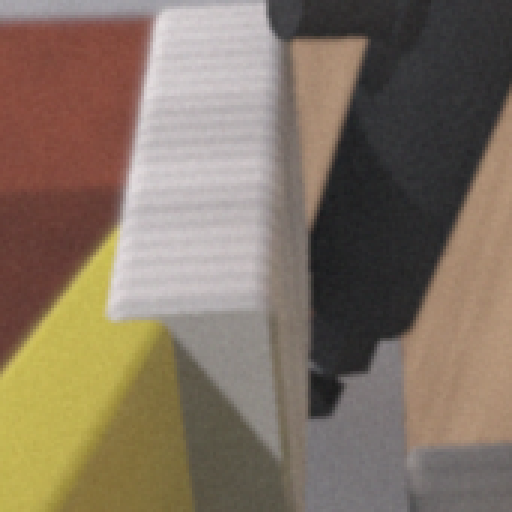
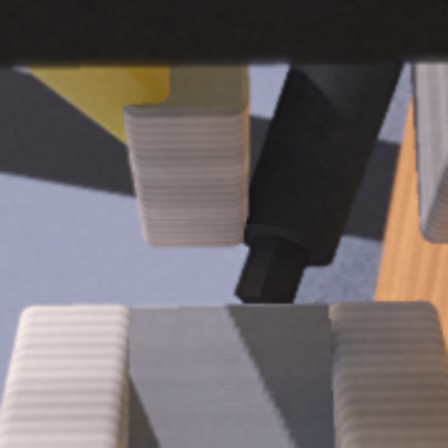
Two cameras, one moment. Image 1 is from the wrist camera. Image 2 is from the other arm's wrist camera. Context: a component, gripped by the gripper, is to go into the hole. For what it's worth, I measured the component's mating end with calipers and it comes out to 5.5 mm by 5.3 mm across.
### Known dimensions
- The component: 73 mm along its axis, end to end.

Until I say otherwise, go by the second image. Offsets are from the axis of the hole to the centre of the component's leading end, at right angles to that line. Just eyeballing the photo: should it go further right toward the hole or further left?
It should go further left.
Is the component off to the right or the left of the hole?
It's off to the right.
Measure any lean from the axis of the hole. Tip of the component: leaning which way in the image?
Left
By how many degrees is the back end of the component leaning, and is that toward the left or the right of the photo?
20°, toward the right.
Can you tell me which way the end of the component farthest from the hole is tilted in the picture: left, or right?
Right
